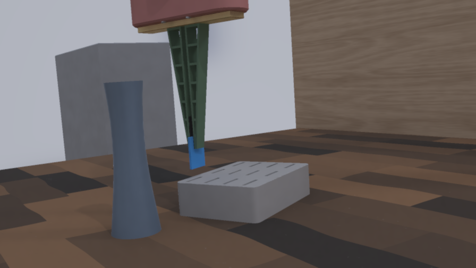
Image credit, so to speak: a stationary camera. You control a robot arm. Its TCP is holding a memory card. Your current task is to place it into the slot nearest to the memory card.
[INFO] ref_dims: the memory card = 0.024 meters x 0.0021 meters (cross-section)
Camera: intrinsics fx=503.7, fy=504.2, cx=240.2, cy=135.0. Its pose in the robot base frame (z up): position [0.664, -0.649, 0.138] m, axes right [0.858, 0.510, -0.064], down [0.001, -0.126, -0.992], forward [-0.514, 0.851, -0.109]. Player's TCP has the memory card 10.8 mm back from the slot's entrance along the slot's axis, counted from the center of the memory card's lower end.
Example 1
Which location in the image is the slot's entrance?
(194, 179)
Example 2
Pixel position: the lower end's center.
(197, 167)
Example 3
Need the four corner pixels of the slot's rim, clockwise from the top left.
(185, 181), (200, 176), (202, 176), (188, 181)
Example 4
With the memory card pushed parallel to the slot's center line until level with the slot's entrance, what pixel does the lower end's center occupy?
(198, 178)
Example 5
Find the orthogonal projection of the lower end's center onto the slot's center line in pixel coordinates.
(193, 168)
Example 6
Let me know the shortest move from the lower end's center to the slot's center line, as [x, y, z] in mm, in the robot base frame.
[-0.8, -6.3, 0.0]
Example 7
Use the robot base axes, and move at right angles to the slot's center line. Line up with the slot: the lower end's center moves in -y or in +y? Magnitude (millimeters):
-y, 6.3 mm
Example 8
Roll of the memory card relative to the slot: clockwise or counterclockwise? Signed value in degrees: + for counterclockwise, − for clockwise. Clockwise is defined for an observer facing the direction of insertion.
1
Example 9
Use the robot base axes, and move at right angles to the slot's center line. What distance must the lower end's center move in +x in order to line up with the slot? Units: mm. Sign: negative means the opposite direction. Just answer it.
-0.8
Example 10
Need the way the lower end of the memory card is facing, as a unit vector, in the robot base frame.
[0.00, -0.01, -1.00]
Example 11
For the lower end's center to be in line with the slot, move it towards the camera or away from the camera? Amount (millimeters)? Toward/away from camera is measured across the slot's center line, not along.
Hard to tell from this view: probably between 8.0 mm towards and 15.0 mm away. A closer look or another angle would help.
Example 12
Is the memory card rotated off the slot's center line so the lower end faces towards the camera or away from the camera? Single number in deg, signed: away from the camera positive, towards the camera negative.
0
